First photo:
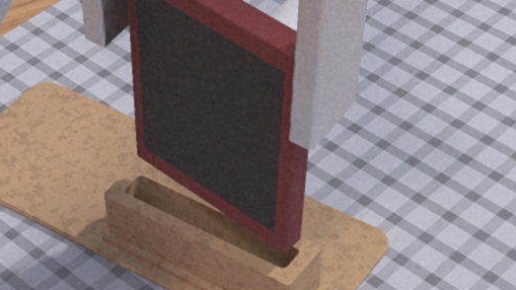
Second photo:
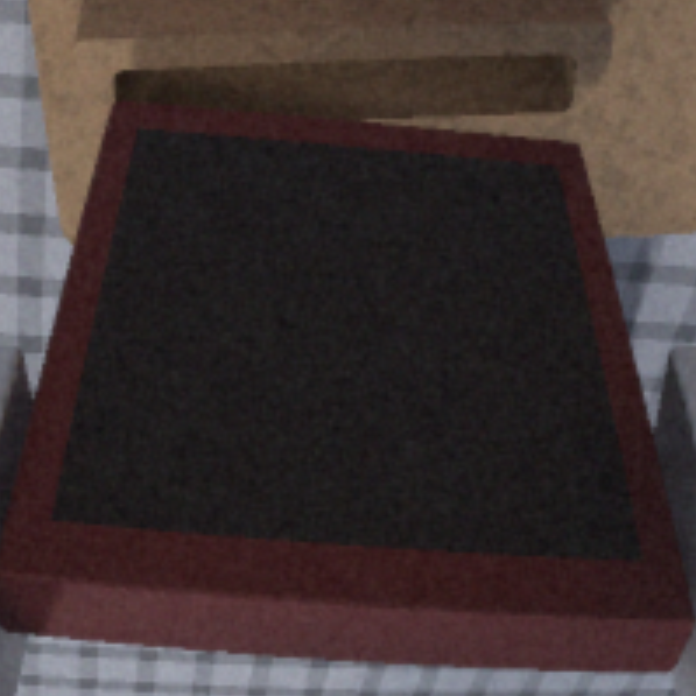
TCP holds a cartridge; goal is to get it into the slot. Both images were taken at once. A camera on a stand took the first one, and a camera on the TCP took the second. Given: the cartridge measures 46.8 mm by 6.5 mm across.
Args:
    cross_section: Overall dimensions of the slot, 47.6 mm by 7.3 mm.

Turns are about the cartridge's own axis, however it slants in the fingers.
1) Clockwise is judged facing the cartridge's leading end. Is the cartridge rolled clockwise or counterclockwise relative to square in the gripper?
counterclockwise

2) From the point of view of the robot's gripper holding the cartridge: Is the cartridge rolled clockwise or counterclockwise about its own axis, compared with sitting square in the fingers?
clockwise

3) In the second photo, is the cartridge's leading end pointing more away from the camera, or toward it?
away

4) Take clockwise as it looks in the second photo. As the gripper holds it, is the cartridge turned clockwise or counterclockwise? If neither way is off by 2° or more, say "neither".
clockwise
